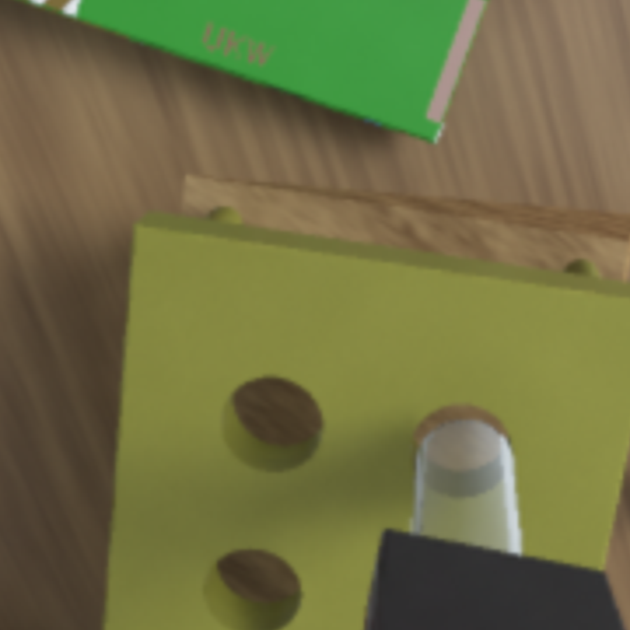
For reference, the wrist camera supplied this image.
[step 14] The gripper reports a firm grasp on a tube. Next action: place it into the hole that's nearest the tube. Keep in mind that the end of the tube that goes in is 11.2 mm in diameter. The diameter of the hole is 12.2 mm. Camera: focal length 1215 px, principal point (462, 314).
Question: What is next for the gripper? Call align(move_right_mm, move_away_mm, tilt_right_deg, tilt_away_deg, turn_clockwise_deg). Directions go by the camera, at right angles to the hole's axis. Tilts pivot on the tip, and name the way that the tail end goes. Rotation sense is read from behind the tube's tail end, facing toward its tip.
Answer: align(-0.4, 0.0, 0, 0, 0)
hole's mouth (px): (460, 451)
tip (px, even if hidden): (464, 460)
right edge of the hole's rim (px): (512, 451)
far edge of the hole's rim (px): (461, 498)
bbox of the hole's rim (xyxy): [409, 404, 511, 498]
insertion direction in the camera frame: [0.00, -0.29, 0.96]
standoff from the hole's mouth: 2 mm
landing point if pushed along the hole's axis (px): (464, 451)
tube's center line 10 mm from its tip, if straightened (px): (464, 497)
